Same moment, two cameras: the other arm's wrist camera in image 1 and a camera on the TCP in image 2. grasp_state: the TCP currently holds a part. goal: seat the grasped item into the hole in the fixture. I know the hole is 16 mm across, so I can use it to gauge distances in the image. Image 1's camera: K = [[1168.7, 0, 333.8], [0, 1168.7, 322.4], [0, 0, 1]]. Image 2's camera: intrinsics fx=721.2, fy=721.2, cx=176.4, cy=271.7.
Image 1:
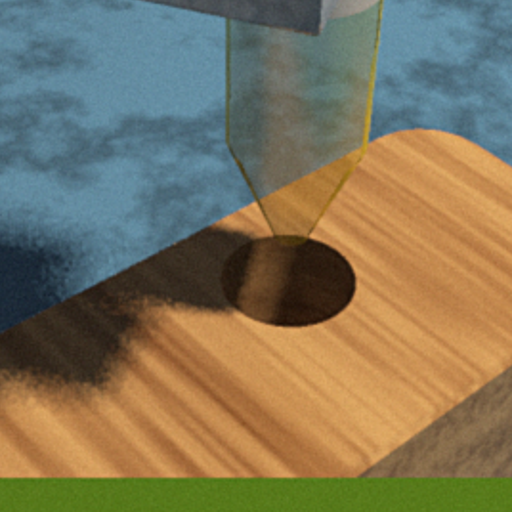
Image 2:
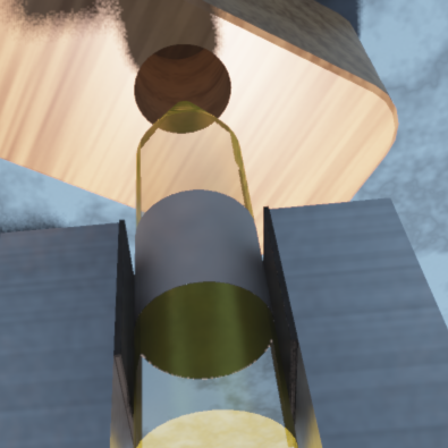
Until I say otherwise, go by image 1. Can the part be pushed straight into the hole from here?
Yes. It's lined up and straight, so push it straight in.
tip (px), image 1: [291, 234]
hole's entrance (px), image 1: [288, 279]
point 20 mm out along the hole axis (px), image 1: [296, 139]
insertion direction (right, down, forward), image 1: [-0.07, 0.71, 0.70]
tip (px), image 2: [184, 111]
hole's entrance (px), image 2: [182, 90]
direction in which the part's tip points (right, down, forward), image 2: [-0.04, -0.66, 0.75]
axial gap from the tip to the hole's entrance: 6.9 mm
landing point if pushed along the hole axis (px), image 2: [182, 90]
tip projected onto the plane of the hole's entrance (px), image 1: [288, 279]

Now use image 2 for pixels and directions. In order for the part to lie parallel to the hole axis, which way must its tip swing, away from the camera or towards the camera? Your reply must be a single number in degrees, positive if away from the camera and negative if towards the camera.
0

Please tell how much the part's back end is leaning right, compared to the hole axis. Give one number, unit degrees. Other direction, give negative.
0
